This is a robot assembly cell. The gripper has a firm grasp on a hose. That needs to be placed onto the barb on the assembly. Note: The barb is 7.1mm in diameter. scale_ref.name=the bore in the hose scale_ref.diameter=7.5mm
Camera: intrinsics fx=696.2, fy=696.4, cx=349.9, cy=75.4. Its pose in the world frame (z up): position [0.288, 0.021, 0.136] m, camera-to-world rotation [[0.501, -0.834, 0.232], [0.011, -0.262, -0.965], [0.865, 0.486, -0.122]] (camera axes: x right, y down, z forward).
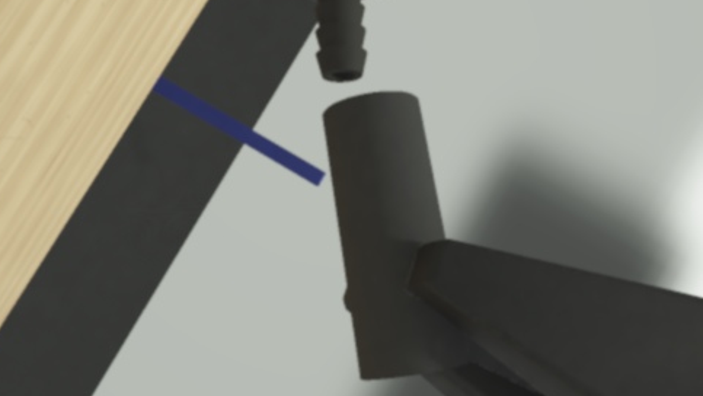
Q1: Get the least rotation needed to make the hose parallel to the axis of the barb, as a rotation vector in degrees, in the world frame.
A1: [0, -6, 1]
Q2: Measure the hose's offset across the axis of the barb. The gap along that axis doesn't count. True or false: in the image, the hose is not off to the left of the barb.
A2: True
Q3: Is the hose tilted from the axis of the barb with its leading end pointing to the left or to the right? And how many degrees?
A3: left, 6°
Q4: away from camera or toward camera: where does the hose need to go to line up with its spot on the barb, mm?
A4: away from camera, 3.8 mm
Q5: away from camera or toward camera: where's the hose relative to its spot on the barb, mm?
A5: toward camera, 3.8 mm
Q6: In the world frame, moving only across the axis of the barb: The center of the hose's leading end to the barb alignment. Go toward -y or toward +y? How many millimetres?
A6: -y, 3.9 mm
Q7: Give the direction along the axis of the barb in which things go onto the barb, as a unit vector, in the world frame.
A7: [0.84, -0.06, -0.54]
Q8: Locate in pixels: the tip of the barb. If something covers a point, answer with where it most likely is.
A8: (342, 76)
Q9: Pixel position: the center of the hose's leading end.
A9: (370, 106)
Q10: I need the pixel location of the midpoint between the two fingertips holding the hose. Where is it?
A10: (384, 273)
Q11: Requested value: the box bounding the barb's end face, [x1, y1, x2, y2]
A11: [321, 69, 362, 82]
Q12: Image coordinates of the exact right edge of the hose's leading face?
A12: (418, 99)
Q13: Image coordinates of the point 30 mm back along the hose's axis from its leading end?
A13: (413, 359)
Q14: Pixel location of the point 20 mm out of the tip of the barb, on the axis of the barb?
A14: (348, 227)
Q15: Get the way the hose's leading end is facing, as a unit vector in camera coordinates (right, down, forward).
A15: [-0.15, -0.93, 0.33]
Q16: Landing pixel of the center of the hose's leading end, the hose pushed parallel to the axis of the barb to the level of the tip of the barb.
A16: (368, 65)
